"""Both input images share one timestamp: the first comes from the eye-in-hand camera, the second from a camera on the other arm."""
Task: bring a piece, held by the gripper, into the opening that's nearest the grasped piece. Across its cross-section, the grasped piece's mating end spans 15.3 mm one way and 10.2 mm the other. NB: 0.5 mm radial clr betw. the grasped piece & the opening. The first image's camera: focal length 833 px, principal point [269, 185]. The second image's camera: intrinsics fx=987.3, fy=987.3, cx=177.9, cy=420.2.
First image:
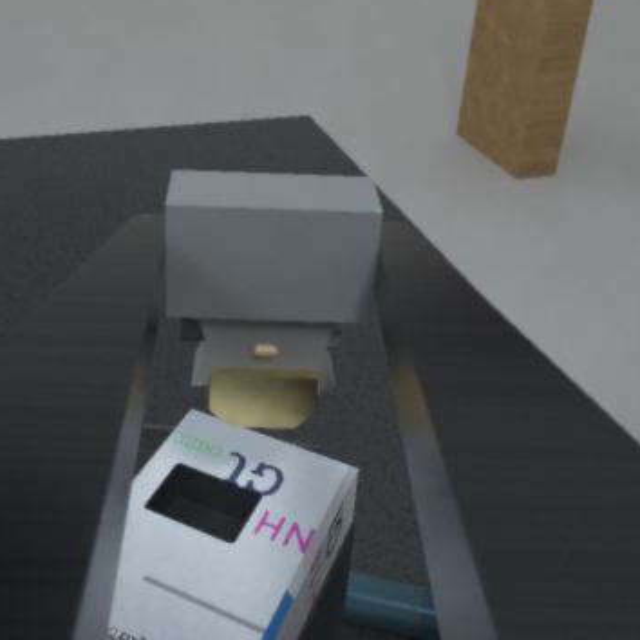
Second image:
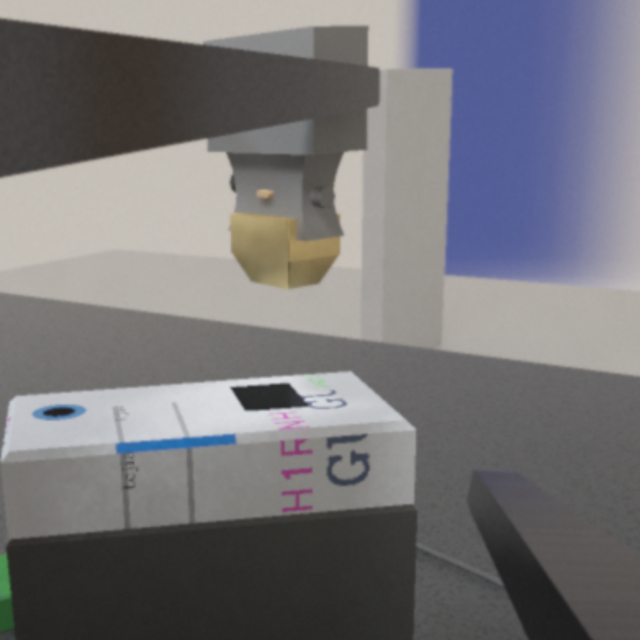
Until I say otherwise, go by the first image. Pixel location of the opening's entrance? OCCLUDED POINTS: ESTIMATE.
[203, 501]
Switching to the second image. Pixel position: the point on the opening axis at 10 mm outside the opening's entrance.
[267, 340]
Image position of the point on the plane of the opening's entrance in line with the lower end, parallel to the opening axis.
[286, 410]
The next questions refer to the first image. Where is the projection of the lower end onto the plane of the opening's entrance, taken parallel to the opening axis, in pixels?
[256, 515]
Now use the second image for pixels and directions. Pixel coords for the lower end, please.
[284, 282]
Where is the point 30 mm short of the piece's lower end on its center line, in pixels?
[281, 85]
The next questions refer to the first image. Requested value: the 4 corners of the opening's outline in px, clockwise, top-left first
[177, 461], [264, 495], [233, 545], [142, 507]
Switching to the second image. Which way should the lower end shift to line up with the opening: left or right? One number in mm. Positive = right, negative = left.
-3.0
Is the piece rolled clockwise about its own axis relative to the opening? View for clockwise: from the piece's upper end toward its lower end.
No
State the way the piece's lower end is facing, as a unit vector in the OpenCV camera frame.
[0.05, 0.95, 0.31]
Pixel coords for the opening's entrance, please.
[268, 396]
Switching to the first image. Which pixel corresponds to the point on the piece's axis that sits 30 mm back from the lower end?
[270, 238]
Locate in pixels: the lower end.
[261, 412]
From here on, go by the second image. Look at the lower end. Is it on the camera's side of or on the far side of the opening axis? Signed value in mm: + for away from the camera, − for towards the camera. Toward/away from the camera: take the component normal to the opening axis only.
-8.4
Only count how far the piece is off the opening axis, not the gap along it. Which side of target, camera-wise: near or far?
Near.
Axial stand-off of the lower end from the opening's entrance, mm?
21.4 mm
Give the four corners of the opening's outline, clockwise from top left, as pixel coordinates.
[228, 386], [289, 381], [310, 407], [244, 412]
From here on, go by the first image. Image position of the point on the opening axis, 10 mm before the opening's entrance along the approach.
[204, 455]
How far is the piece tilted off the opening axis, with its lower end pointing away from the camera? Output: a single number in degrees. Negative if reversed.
0
